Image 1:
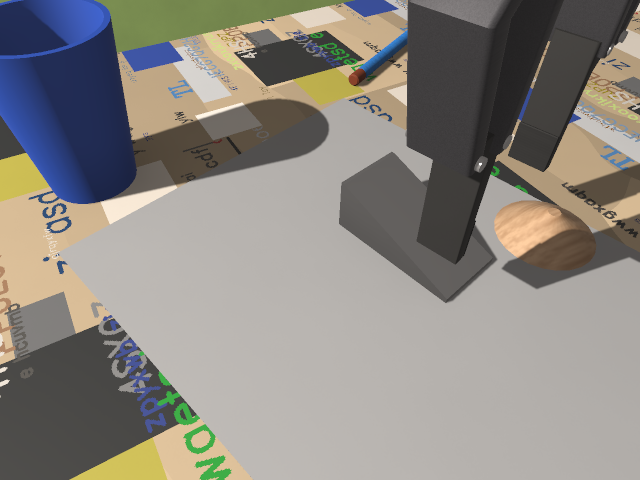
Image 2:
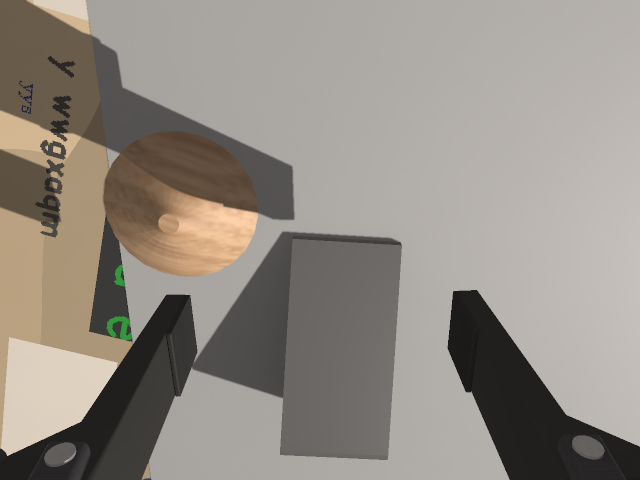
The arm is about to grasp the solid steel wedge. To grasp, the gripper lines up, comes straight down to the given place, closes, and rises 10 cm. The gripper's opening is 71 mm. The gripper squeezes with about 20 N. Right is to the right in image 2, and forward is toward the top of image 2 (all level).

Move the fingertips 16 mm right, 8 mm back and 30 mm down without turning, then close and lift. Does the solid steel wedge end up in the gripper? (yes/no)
no

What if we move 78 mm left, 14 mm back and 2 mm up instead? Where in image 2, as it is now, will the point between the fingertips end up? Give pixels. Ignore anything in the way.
(48, 369)

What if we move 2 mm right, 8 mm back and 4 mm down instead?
(328, 339)
